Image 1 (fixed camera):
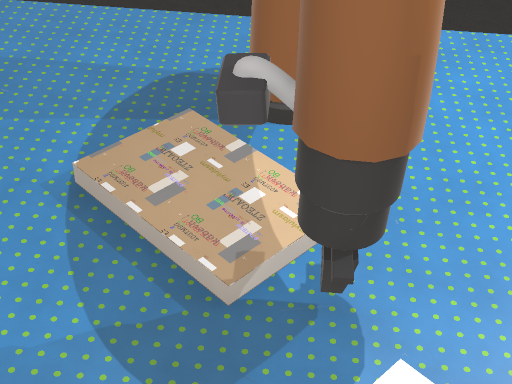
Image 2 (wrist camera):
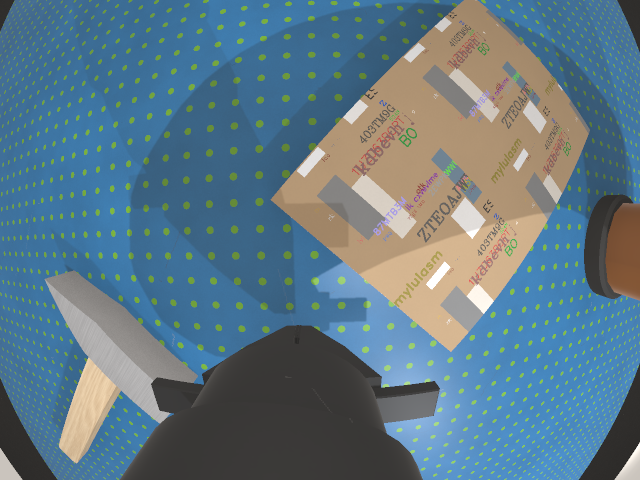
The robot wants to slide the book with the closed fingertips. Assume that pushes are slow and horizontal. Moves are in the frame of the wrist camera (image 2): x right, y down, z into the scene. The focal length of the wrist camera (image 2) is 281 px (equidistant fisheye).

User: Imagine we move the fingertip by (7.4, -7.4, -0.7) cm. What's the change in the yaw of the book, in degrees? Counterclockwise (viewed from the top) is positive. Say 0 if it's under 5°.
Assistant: 0
